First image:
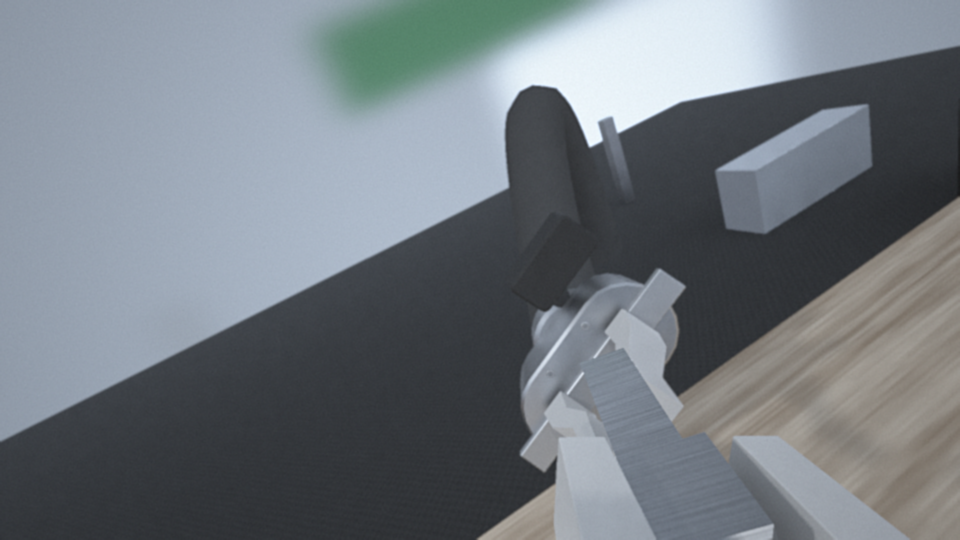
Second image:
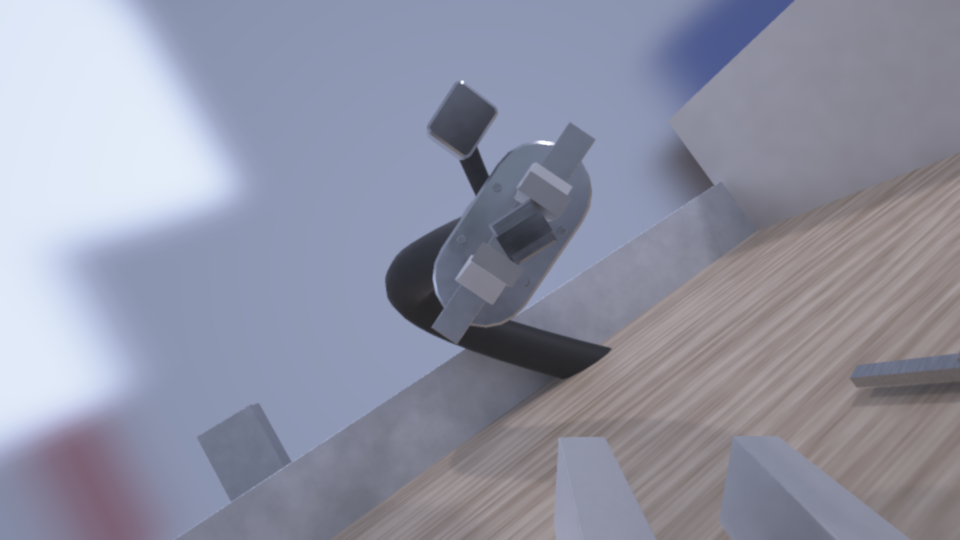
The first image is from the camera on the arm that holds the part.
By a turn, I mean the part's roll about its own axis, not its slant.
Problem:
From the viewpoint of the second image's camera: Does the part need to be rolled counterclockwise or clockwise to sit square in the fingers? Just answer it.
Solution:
counterclockwise
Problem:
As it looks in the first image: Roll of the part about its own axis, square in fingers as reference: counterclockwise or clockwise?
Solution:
counterclockwise
